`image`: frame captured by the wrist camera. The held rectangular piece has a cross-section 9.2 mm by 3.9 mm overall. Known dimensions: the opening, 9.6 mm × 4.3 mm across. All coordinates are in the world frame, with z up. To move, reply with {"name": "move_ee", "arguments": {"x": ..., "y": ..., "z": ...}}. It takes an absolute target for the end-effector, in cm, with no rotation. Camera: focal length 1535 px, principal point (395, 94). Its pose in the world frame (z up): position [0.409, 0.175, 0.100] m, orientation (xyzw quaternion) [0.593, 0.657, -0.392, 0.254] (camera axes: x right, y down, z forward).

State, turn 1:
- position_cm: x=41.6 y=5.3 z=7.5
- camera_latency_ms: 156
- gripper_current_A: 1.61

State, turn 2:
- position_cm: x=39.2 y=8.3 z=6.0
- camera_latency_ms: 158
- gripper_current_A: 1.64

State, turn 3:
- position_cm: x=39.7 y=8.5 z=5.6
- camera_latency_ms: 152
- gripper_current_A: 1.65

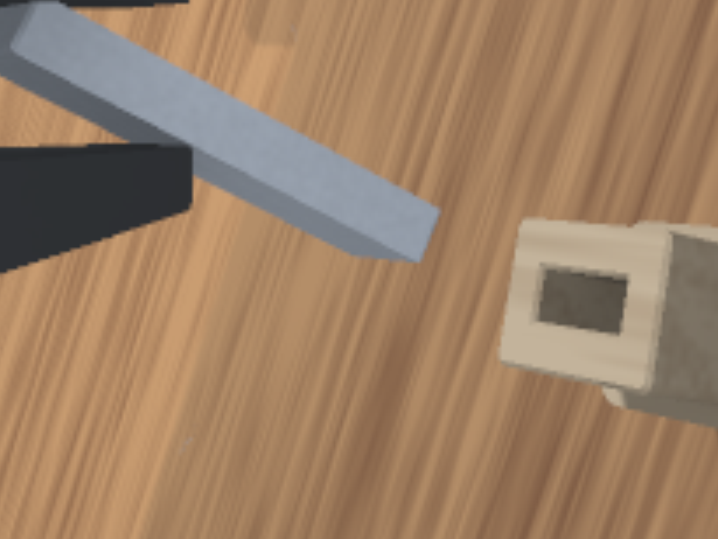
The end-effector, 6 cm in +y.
{"name": "move_ee", "arguments": {"x": 39.7, "y": 14.5, "z": 5.6}}
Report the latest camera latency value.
152 ms
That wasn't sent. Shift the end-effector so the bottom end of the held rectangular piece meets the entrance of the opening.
{"name": "move_ee", "arguments": {"x": 39.9, "y": 8.3, "z": 3.7}}
